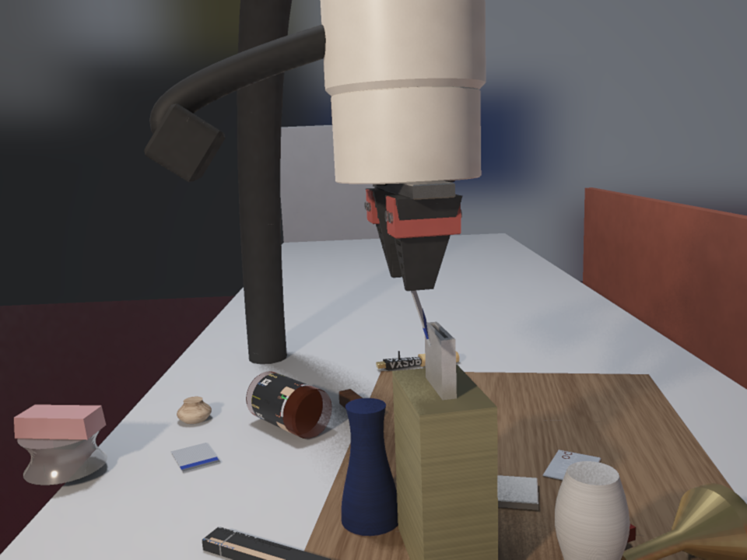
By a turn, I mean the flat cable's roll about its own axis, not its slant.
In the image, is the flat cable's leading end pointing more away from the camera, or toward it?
Away
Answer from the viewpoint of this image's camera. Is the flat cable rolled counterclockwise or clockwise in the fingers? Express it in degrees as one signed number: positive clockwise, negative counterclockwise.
13
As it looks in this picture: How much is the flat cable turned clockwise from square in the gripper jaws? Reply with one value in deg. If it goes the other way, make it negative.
13
